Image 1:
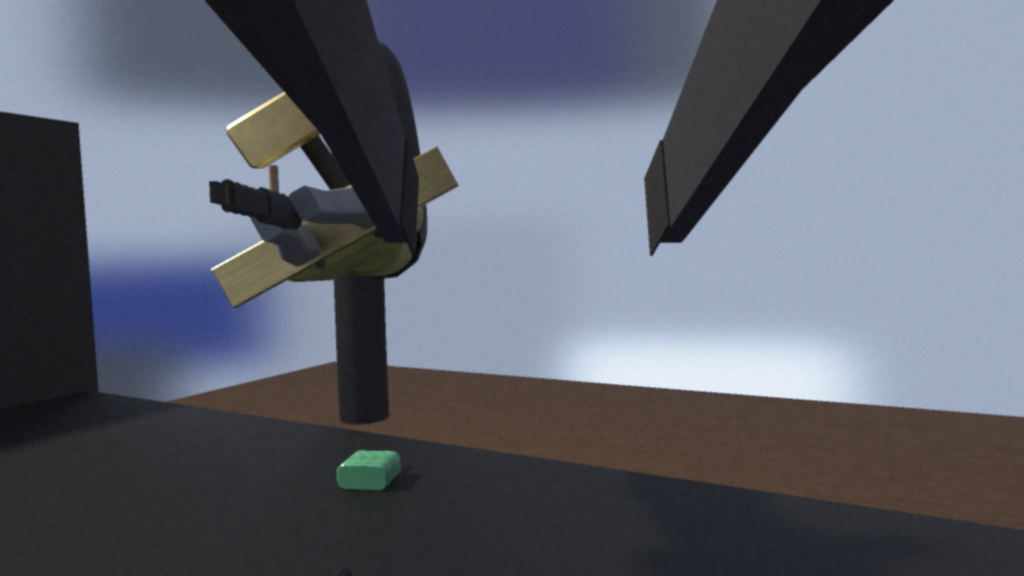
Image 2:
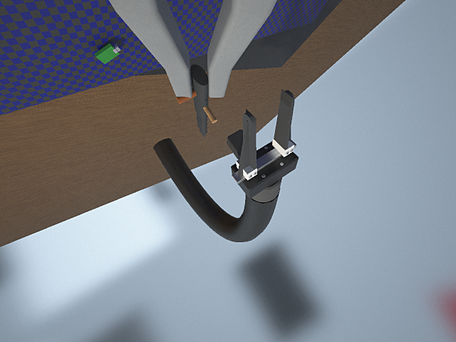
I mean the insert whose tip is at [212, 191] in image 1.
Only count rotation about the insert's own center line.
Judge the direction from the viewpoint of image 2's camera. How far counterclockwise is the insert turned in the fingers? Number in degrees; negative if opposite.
27
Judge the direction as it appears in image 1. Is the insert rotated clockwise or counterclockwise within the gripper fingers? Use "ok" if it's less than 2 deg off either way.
Clockwise
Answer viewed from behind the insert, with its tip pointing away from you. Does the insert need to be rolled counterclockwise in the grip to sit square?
No
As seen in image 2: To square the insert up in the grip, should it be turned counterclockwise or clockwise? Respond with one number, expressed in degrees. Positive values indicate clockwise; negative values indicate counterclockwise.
27
